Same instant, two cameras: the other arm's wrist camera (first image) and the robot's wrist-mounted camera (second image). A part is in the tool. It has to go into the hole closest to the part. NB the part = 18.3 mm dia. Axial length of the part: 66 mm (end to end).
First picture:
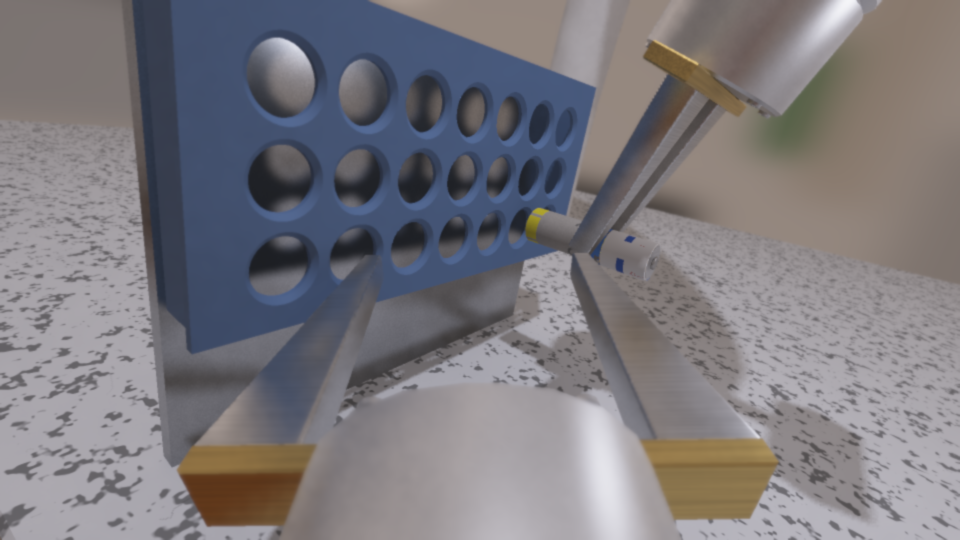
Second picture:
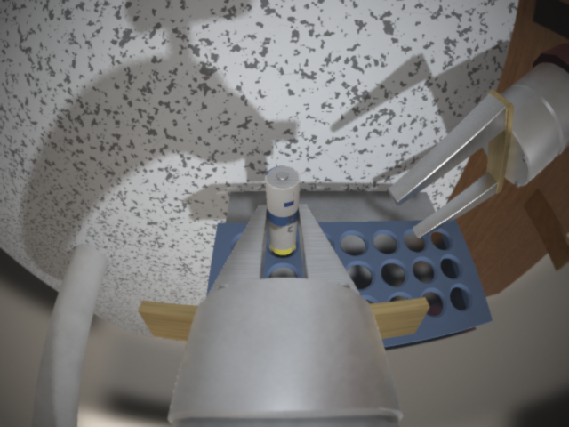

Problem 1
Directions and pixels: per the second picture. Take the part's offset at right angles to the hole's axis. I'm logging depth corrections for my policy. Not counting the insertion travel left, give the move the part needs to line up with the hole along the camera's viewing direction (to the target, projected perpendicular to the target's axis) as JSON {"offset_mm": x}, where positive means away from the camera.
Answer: {"offset_mm": 4}
